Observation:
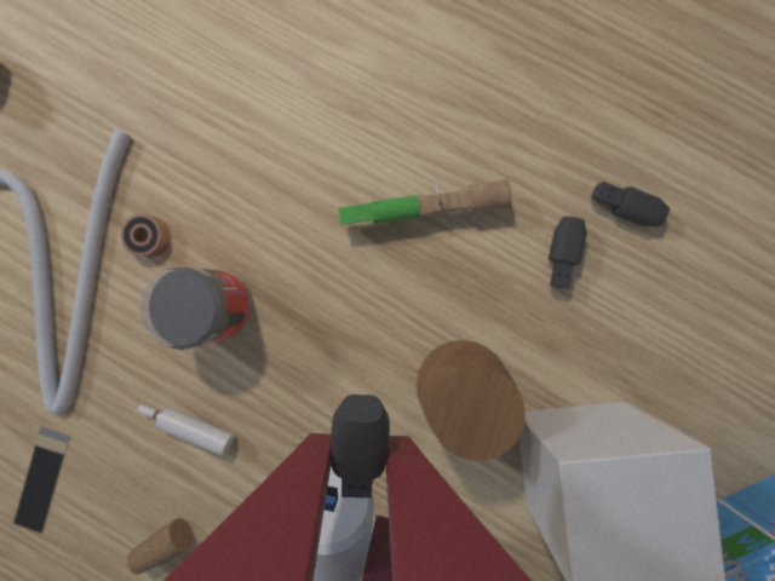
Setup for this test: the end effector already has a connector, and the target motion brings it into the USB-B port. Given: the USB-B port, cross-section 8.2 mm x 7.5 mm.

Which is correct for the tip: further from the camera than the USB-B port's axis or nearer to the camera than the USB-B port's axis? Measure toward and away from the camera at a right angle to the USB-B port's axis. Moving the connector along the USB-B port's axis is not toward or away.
nearer
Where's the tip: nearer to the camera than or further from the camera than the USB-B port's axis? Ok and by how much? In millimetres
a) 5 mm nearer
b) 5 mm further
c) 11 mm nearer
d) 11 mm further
a
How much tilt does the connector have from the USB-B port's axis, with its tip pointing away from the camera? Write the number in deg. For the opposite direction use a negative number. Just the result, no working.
0.5
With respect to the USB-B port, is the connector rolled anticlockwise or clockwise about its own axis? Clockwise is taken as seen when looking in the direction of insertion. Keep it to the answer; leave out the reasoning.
anticlockwise
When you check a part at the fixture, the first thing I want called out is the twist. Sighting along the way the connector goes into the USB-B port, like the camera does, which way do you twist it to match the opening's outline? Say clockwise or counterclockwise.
clockwise
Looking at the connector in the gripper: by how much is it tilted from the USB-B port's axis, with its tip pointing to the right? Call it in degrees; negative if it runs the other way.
-0.7
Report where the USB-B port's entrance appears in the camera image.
(324, 497)
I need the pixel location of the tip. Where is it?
(356, 485)
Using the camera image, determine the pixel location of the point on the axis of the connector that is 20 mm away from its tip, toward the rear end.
(359, 441)
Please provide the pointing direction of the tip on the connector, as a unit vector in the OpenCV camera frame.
[-0.08, 0.81, 0.58]
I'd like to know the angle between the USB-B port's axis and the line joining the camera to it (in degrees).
28.7
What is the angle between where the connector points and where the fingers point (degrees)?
63.2
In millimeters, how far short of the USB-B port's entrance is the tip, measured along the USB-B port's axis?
15 mm
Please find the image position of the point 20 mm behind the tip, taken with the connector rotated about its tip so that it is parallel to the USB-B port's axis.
(358, 441)
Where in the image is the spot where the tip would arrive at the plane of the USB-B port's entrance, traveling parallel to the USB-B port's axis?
(355, 513)
